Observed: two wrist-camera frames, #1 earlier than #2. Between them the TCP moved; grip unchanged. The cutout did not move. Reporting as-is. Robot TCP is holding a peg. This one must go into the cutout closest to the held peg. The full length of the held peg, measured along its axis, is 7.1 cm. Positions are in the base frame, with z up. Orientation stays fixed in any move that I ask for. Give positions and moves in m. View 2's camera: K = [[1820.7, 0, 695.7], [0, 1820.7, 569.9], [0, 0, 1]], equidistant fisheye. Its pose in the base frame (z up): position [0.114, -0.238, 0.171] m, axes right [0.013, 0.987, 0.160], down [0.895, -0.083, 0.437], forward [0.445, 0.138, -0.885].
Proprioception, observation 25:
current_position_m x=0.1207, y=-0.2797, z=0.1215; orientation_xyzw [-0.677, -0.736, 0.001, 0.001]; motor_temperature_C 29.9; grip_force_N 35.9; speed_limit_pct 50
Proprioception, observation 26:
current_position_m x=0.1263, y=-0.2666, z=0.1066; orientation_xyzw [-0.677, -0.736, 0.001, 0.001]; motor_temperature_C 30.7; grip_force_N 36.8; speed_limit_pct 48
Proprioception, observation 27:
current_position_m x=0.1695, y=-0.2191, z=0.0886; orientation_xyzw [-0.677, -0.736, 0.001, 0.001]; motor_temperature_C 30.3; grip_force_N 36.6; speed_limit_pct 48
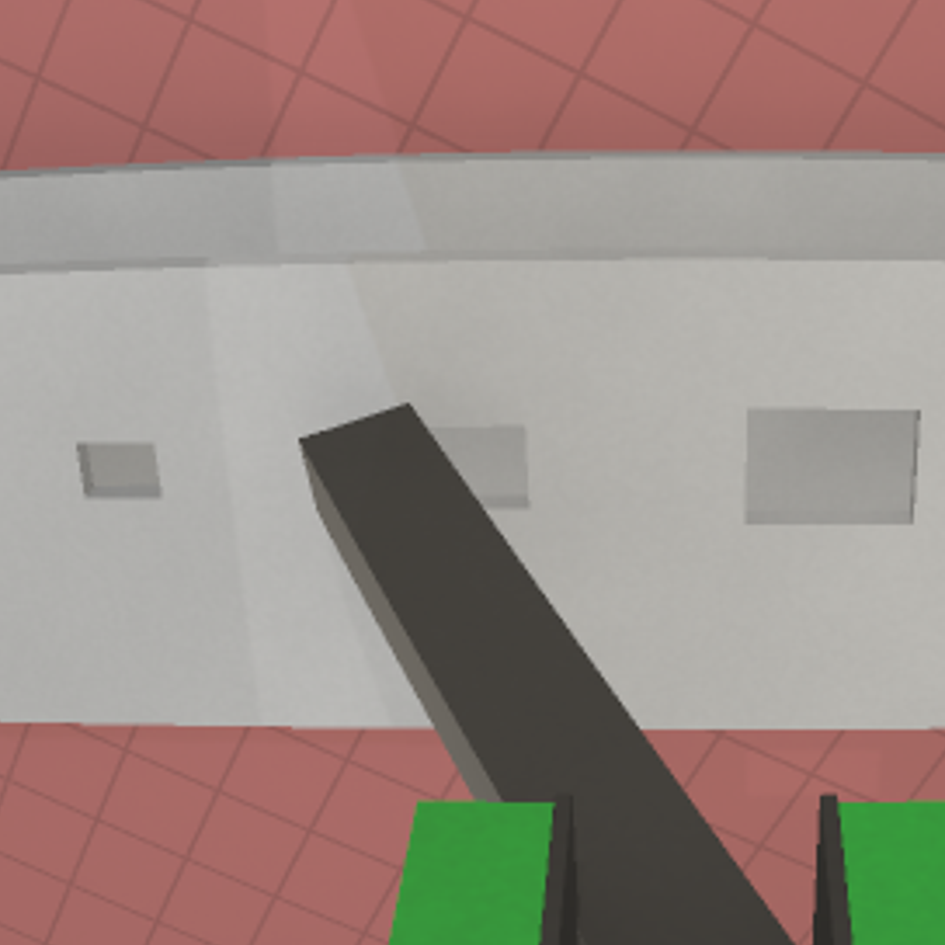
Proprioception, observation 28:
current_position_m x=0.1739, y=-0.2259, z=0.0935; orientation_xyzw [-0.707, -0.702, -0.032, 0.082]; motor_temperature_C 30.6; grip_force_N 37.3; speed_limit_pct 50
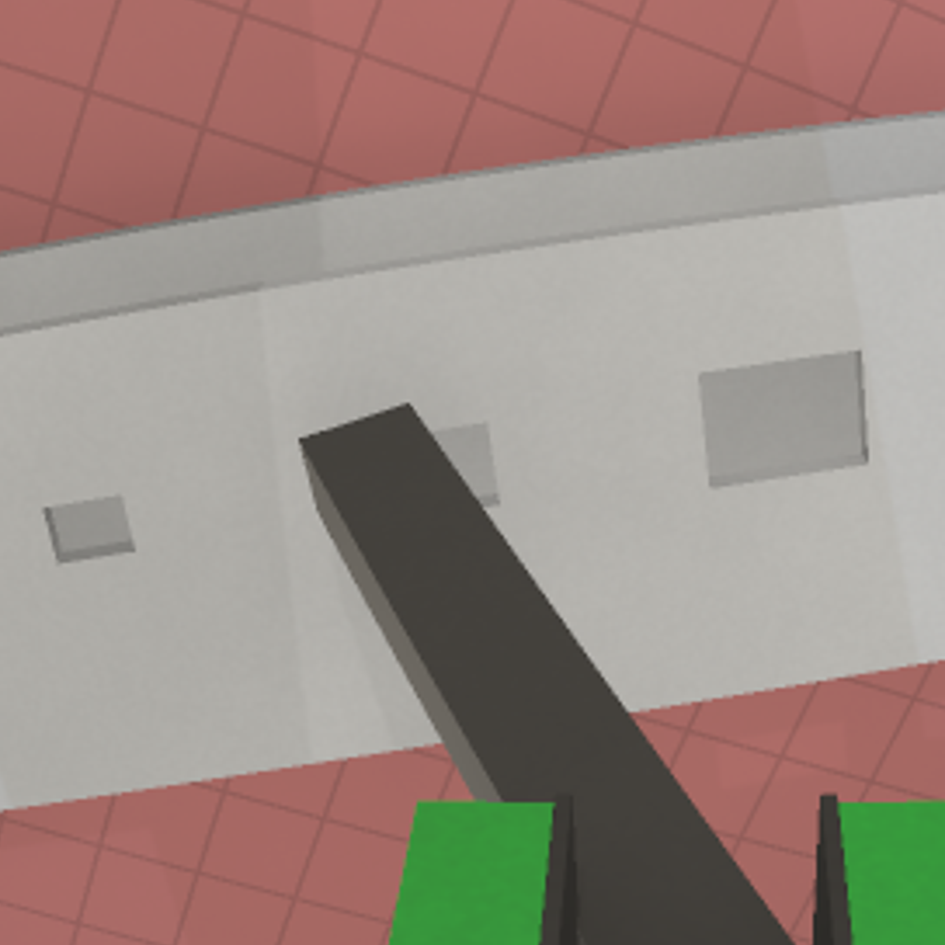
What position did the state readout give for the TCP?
x=0.1739, y=-0.2259, z=0.0935
